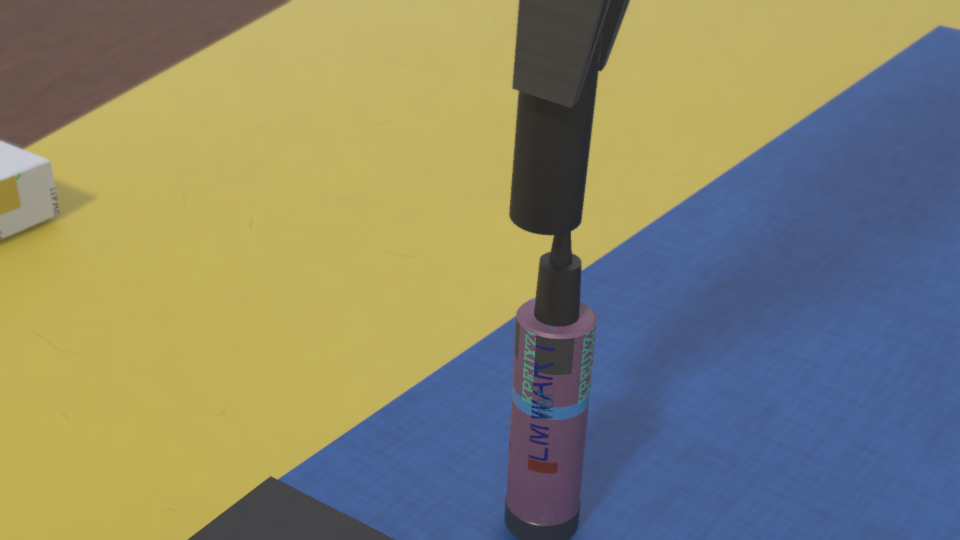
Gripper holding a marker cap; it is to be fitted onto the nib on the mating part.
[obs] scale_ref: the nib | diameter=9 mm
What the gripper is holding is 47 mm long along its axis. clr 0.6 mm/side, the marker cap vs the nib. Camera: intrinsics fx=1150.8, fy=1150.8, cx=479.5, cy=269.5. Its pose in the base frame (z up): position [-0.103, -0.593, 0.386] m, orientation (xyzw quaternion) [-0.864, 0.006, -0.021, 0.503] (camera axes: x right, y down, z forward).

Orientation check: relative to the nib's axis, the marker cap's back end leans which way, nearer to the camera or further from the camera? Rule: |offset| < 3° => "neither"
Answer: neither
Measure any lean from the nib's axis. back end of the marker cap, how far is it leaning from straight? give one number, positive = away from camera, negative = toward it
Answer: -2°
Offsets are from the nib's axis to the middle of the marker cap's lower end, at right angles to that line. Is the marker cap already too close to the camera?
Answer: No
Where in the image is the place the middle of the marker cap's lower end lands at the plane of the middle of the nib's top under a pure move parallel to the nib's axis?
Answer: (545, 219)
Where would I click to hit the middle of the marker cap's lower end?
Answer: (545, 217)
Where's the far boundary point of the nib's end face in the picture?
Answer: (563, 220)
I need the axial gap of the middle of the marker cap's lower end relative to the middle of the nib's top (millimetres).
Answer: 0
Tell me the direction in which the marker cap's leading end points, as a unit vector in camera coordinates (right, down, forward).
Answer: [-0.05, 0.85, 0.53]
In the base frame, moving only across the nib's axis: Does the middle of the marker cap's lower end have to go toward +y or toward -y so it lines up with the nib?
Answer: -y
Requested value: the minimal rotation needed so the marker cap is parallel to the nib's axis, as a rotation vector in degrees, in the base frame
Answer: [-2, -1, 0]
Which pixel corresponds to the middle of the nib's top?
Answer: (563, 223)
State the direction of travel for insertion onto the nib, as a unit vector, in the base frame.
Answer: [0.00, 0.00, -1.00]
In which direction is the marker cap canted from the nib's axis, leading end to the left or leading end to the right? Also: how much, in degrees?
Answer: 2° left
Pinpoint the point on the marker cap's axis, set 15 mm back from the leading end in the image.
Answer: (552, 146)
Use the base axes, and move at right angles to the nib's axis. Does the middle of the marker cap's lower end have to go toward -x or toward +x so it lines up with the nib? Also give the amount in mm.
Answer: 3 mm +x
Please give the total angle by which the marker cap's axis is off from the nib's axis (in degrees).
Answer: 3
